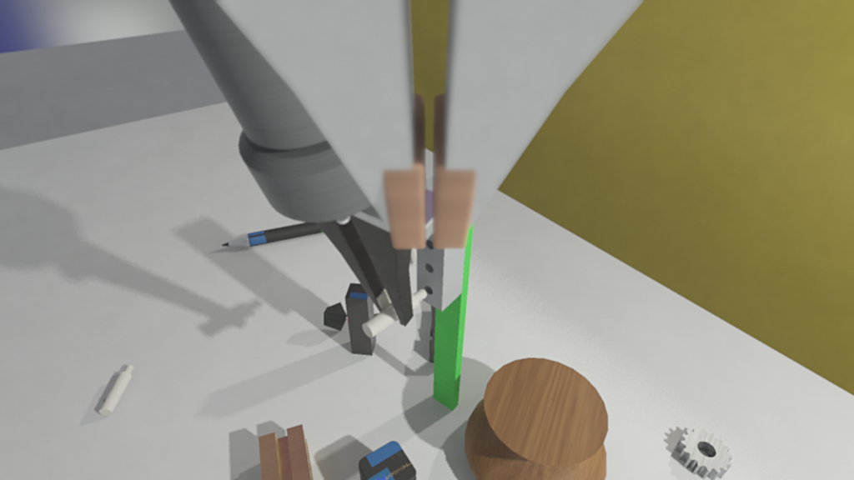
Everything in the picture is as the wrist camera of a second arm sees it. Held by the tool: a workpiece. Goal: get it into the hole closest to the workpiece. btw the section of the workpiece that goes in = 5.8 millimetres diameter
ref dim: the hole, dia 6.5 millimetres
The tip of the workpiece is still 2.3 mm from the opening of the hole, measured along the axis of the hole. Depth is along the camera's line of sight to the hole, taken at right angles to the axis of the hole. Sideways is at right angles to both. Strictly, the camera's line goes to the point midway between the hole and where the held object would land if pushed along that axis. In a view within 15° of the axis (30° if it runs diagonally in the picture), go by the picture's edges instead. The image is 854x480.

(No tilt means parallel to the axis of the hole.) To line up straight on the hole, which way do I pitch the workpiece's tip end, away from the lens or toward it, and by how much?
Away from the lens, 3°
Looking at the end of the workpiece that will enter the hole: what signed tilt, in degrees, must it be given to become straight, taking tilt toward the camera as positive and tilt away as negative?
-3°
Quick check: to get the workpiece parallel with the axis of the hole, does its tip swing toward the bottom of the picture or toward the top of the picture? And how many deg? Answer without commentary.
6° up
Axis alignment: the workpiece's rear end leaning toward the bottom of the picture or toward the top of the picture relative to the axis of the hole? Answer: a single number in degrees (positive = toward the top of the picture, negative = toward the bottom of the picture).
6
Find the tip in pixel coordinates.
(423, 292)
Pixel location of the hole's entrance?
(428, 290)
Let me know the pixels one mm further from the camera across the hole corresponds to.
1.0
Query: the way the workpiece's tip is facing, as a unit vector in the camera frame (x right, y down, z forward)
[0.70, -0.41, 0.58]
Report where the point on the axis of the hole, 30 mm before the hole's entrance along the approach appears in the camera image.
(396, 318)
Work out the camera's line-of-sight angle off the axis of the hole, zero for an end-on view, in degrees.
54
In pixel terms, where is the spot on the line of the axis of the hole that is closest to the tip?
(426, 292)
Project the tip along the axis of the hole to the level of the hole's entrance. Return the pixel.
(426, 290)
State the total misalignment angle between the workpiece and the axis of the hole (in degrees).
6
